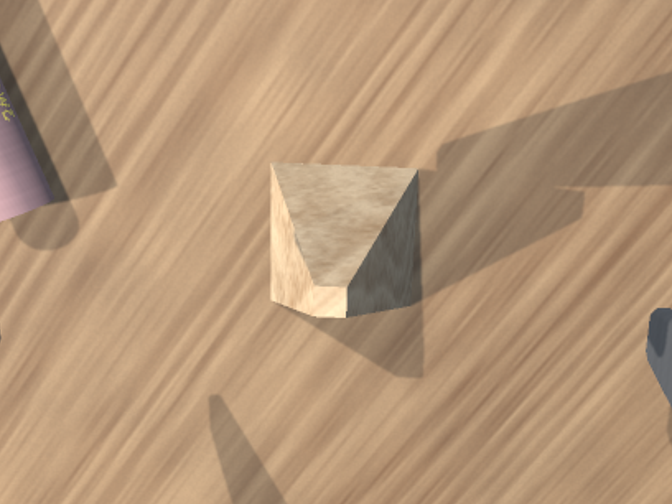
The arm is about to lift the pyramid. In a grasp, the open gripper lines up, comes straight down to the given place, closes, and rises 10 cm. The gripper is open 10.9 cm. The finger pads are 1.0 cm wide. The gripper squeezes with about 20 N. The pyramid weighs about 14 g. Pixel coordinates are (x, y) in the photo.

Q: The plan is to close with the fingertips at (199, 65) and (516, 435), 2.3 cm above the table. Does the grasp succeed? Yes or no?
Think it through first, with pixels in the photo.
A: Way in: clear.
The fingers overlap it by 2.2 cm from their tips.
They meet a corner or a slope.
That's too steep for friction to hold.
Answer: No
